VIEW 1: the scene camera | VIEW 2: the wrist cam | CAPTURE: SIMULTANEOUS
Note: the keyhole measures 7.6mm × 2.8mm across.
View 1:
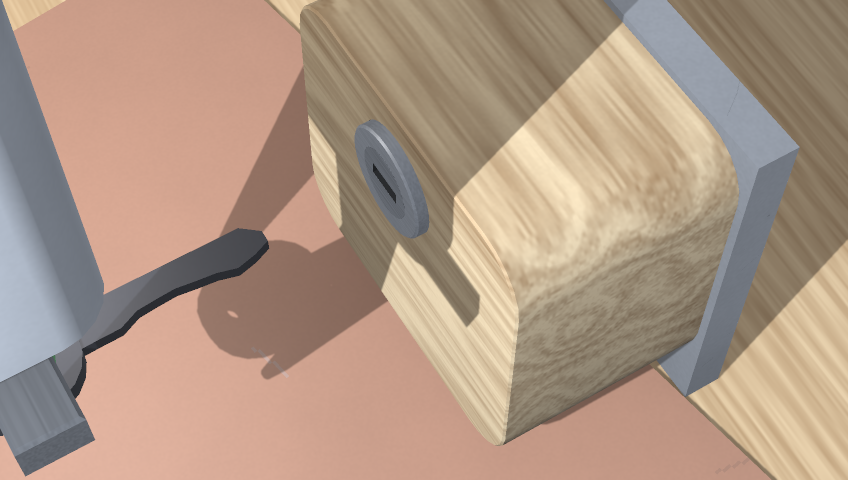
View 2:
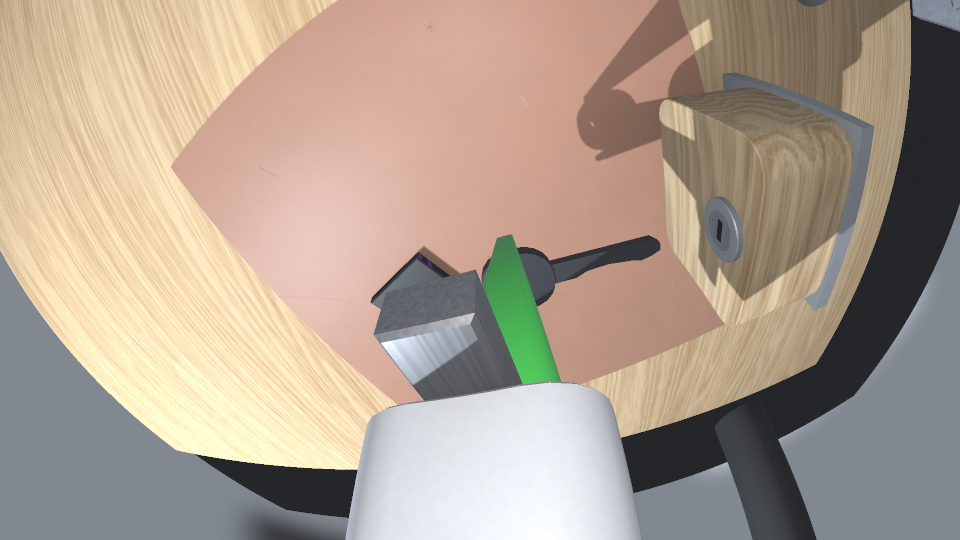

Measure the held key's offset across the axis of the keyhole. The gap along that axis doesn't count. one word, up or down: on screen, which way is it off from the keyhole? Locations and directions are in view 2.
up
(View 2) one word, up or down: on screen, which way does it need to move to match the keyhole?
down
